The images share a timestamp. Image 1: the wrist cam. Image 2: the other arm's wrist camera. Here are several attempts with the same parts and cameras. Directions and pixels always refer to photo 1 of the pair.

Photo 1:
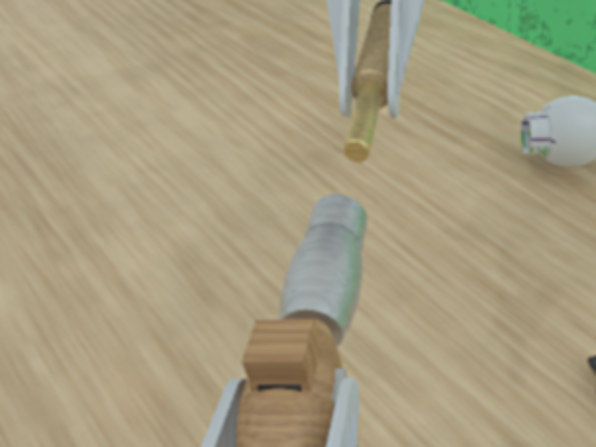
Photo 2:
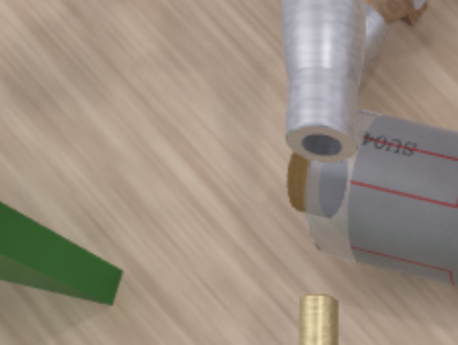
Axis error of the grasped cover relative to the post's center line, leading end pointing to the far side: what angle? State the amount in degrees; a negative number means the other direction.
0
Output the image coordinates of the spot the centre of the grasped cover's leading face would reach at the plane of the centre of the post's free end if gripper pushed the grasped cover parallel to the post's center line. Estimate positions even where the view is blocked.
(356,152)

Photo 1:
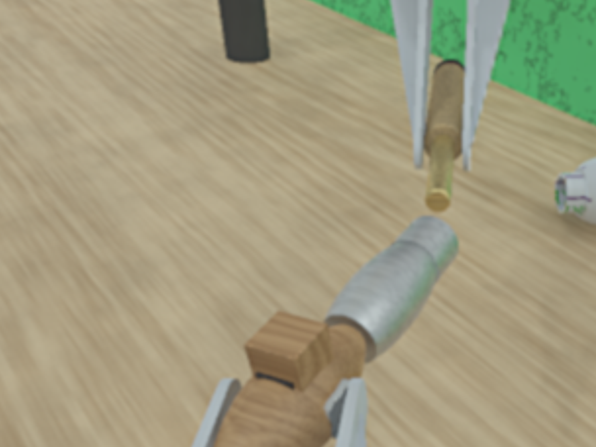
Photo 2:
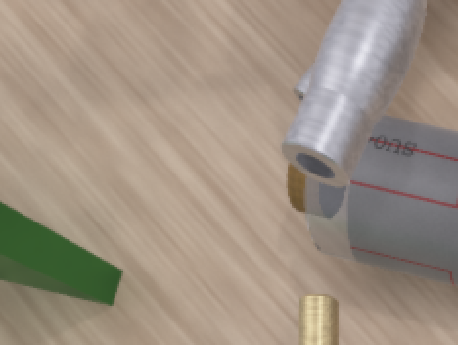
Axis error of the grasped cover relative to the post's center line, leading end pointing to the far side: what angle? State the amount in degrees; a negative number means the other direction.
-4
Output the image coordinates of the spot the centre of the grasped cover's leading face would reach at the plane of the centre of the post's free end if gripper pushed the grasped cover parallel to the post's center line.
(438,191)
